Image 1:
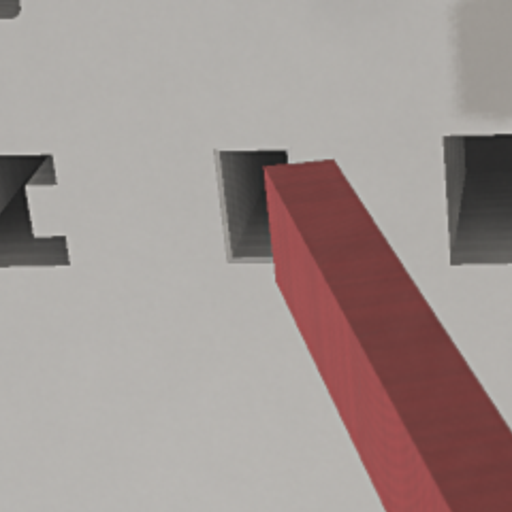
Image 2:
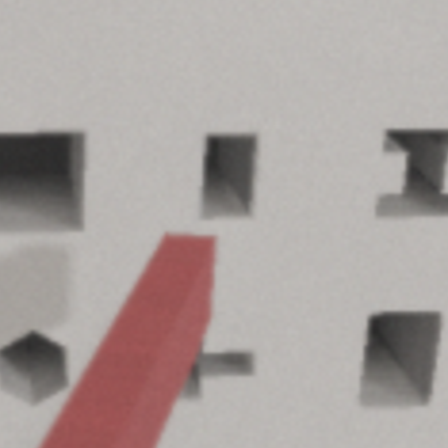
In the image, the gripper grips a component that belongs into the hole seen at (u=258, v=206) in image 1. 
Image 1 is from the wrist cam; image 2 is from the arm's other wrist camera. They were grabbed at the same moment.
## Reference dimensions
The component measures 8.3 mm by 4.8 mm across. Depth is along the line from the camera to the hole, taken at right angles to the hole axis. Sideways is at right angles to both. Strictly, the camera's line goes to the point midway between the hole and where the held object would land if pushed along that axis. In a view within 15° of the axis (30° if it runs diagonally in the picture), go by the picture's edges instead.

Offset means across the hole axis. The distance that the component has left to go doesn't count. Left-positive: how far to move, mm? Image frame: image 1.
3 mm
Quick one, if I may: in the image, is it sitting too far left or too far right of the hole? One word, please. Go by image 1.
right
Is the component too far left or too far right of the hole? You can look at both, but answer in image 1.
right
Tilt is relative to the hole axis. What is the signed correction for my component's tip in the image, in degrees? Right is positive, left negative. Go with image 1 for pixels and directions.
15°
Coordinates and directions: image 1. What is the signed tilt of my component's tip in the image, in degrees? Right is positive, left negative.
-15°
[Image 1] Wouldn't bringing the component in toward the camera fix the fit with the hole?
No
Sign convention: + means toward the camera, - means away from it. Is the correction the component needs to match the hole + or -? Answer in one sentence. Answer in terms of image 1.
The correction is -.
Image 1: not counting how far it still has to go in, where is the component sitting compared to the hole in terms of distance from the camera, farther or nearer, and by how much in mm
nearer, 7 mm
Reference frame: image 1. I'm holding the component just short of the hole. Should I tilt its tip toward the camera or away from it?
Toward the camera.
